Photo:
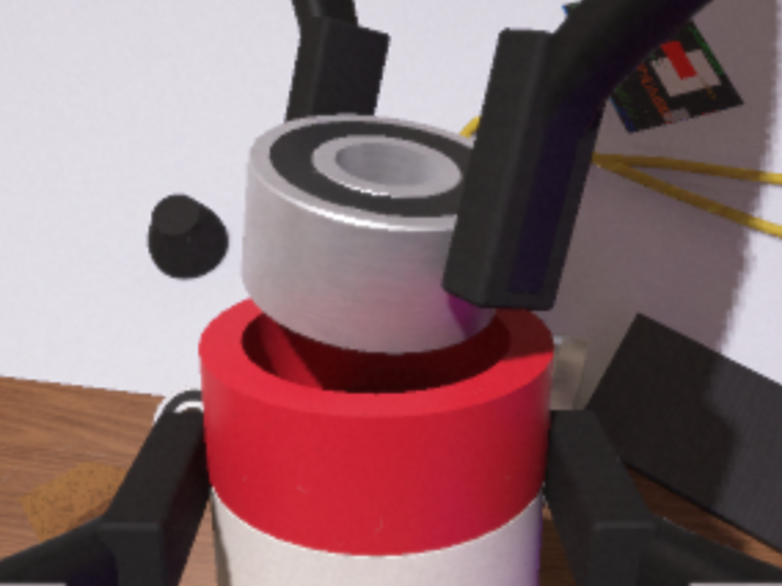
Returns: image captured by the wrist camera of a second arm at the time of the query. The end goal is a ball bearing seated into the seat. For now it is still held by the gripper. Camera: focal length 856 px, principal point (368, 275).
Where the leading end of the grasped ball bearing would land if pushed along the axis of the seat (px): (371, 319)
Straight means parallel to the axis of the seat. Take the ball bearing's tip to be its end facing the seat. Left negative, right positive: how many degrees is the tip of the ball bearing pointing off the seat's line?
-8°
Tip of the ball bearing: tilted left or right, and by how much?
Left by 8°
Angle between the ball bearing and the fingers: 19 degrees
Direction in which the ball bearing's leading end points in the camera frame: [-0.12, 0.86, 0.50]
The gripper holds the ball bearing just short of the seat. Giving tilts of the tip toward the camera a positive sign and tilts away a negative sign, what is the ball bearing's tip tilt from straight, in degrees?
-11°
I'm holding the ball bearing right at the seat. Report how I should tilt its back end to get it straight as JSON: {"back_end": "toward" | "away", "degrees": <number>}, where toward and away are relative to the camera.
{"back_end": "away", "degrees": 11}
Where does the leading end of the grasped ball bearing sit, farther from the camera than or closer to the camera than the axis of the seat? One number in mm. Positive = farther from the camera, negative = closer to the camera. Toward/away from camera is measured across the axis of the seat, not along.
4
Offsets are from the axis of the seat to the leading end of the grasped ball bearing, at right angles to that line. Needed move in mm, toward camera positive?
4 mm
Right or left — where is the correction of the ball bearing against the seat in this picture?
Right
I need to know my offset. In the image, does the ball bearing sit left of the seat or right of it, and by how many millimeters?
Left of it, 1 mm
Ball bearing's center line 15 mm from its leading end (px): (386, 168)
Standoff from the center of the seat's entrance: 6 mm
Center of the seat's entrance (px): (375, 332)
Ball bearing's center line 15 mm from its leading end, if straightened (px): (369, 160)
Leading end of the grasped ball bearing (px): (370, 277)
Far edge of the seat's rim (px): (375, 287)
